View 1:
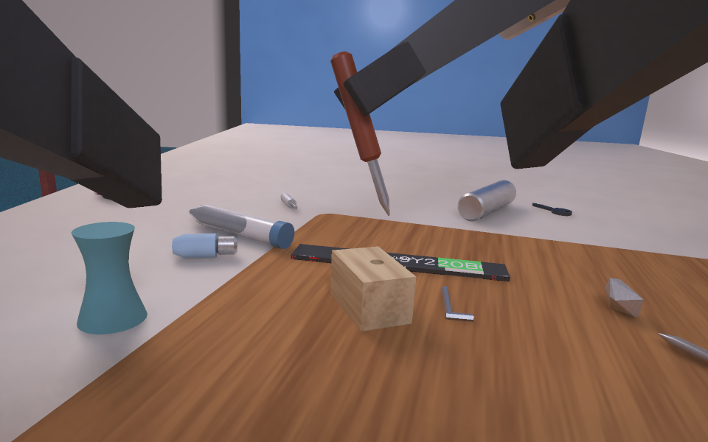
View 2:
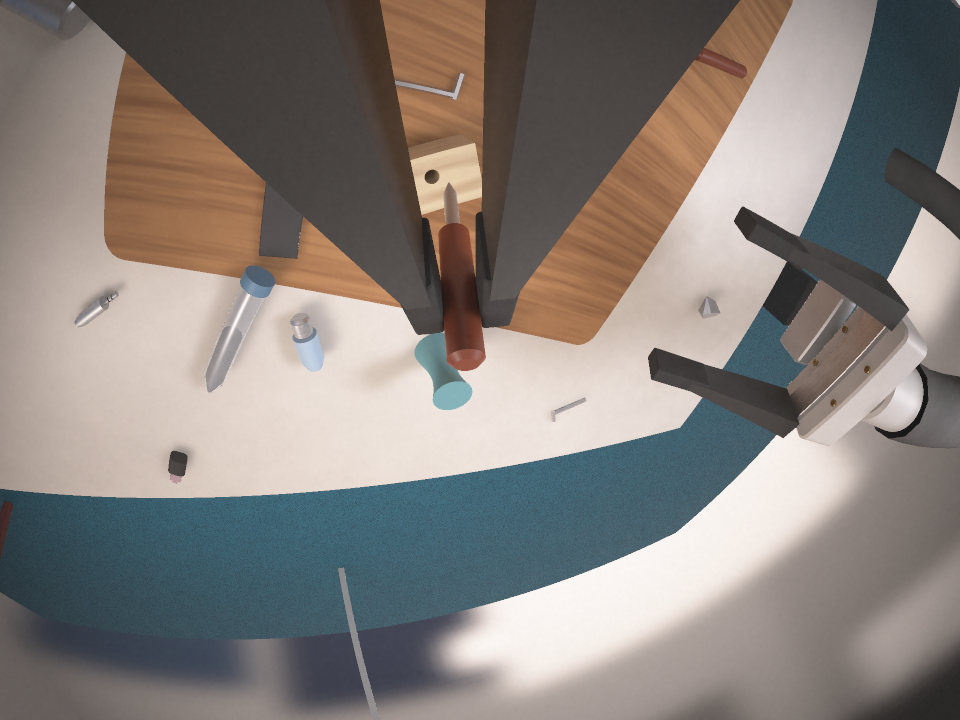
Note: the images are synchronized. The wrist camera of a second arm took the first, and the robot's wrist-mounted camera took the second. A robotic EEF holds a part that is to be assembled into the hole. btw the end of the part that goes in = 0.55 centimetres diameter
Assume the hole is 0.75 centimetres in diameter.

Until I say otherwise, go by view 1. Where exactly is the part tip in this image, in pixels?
(388, 215)
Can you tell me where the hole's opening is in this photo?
(376, 262)
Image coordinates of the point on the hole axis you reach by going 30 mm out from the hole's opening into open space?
(380, 209)
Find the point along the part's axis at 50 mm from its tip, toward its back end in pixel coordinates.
(361, 124)
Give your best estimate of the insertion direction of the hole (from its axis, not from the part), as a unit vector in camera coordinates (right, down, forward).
[-0.05, 0.96, 0.29]
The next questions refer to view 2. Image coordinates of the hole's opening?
(432, 176)
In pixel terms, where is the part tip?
(448, 183)
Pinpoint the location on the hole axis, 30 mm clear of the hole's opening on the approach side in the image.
(447, 195)
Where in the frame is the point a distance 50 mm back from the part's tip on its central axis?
(457, 269)
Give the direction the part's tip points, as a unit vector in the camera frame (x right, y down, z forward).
[-0.11, -0.88, 0.47]
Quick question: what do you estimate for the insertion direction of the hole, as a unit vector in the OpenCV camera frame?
[-0.31, -0.65, 0.69]
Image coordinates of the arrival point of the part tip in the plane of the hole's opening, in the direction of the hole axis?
(435, 168)
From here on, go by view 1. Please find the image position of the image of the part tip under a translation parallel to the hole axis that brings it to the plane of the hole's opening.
(385, 262)
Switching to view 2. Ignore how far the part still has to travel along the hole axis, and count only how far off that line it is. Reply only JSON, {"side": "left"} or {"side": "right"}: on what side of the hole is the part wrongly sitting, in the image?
{"side": "right"}
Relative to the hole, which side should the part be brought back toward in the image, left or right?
Left
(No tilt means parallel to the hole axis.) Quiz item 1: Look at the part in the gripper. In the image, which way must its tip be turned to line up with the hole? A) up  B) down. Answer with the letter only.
B
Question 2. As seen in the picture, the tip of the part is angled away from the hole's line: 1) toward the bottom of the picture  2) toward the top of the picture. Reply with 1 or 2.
2
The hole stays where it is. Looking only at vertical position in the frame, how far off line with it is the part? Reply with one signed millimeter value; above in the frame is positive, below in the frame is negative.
+4.4 mm
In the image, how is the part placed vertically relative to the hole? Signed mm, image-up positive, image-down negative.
+4.4 mm
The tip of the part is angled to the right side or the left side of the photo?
It is angled to the right side.
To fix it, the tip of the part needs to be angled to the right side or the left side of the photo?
It needs to be angled to the left side.
